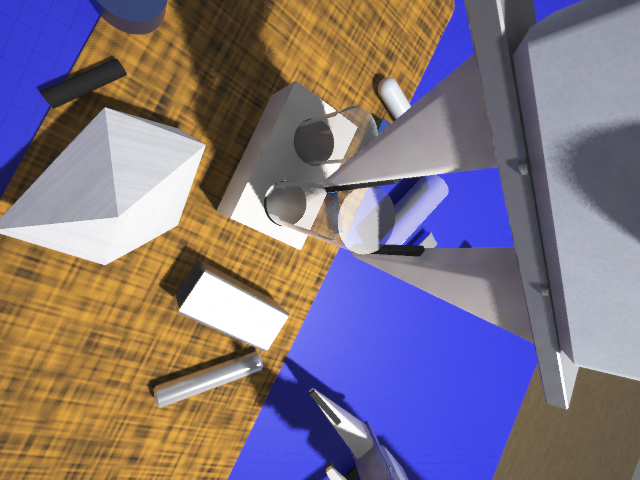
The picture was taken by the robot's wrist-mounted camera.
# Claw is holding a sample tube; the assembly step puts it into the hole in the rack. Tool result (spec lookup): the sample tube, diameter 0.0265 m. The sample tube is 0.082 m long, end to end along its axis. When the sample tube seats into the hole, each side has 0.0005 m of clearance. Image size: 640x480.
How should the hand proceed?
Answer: It's lined up and straight, so slide it straight in.
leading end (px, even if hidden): (287, 203)
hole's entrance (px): (285, 203)
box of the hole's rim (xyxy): [263, 180, 306, 226]
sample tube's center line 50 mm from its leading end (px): (327, 212)
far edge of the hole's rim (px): (306, 208)
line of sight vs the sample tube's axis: 22.2°
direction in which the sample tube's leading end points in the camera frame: [-0.46, -0.17, 0.87]
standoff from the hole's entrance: 2.3 mm
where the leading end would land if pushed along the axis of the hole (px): (285, 203)
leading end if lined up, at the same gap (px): (287, 204)
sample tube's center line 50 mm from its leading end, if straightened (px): (327, 212)
